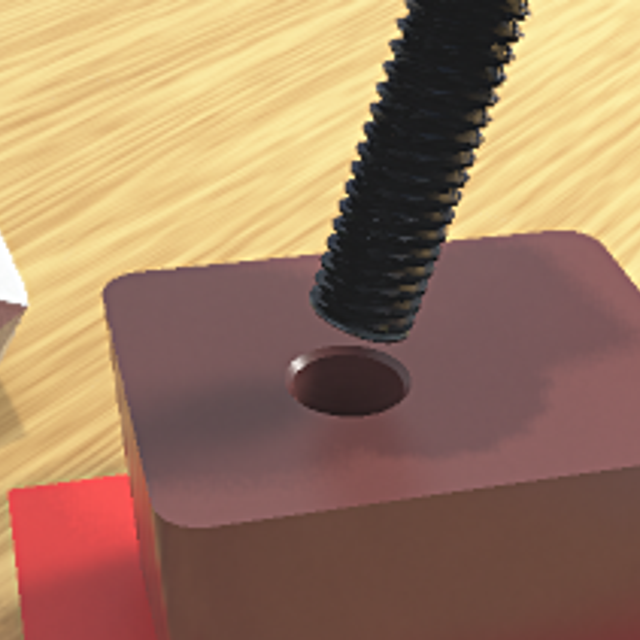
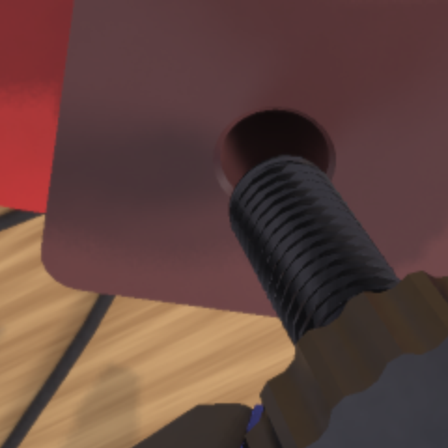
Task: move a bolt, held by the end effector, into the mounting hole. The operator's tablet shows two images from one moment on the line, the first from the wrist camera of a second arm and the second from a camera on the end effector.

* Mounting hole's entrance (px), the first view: [348, 379]
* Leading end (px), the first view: [358, 317]
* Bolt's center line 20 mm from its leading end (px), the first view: [406, 179]
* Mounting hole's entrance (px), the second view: [275, 161]
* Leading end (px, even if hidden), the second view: [278, 200]
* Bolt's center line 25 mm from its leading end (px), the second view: [335, 292]
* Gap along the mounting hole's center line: 10.6 mm
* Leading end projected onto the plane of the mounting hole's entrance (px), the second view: [281, 166]
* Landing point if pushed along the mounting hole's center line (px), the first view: [356, 381]
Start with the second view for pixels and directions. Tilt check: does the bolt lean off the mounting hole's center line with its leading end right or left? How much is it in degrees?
19° left
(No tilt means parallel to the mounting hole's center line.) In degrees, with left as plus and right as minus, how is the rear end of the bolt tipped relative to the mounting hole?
-19°
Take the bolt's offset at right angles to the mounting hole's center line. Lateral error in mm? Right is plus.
1.0 mm
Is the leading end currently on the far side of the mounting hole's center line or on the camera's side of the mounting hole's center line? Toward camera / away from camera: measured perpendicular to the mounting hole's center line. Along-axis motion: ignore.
Far side
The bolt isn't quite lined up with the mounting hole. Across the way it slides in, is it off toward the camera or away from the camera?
away
